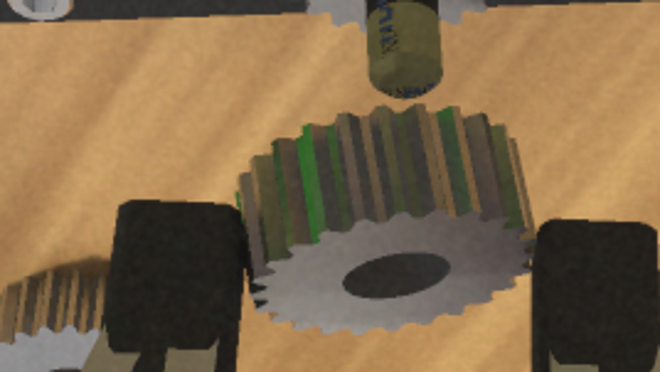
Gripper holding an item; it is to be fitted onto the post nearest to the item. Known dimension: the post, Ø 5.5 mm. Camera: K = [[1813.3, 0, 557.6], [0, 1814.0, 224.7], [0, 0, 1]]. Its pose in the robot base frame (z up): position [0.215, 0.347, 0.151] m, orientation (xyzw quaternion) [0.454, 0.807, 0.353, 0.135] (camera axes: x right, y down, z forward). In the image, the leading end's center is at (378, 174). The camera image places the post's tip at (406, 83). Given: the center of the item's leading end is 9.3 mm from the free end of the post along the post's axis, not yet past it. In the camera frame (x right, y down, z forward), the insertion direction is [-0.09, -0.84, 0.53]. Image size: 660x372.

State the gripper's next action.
Tilt the item's back end 7 deg left and 7 deg toward the camera, pivoting on its leading end. Move the item 2 mm right and 2 mm away from the camera. Then guide it straight on.
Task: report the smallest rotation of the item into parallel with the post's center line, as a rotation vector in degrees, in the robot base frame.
[9, -3, -2]
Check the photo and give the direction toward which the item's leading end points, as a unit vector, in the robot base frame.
[-0.24, -0.29, -0.93]
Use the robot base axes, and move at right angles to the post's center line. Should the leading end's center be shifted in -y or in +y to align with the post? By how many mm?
3 mm +y
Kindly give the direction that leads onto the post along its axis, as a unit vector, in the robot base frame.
[-0.20, -0.13, -0.97]
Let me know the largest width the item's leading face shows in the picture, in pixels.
256
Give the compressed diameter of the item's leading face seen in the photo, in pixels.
114
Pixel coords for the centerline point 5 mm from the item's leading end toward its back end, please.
(389, 238)
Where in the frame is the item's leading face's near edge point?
(376, 113)
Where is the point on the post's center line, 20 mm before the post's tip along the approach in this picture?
(420, 319)
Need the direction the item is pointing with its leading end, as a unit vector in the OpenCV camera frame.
[-0.20, -0.89, 0.40]
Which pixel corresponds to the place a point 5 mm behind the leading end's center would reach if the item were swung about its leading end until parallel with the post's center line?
(381, 235)
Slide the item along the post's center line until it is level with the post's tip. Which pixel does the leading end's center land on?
(373, 68)
